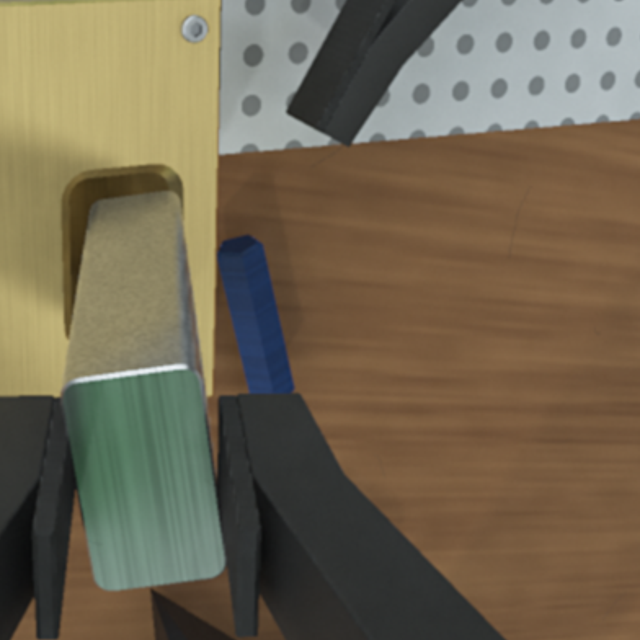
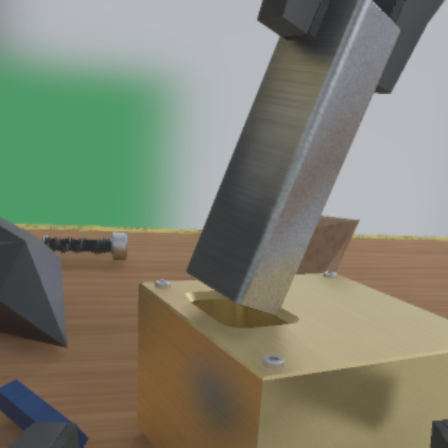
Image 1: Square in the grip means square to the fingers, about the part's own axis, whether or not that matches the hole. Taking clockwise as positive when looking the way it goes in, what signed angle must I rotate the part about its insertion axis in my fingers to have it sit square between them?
8°
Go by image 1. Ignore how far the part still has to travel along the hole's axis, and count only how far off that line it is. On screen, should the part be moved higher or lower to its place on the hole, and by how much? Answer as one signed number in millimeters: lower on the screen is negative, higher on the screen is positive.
+0.9 mm
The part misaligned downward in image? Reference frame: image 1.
Yes
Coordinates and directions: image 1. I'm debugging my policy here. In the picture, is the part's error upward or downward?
Downward
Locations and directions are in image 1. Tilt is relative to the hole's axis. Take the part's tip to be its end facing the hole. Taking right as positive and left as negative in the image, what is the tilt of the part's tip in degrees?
20°
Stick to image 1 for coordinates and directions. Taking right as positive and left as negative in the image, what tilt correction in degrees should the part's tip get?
-20°
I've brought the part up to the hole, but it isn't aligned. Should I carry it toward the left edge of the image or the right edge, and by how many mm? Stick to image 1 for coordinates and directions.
The left edge, 2.5 mm
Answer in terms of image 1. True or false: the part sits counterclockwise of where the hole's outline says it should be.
True.
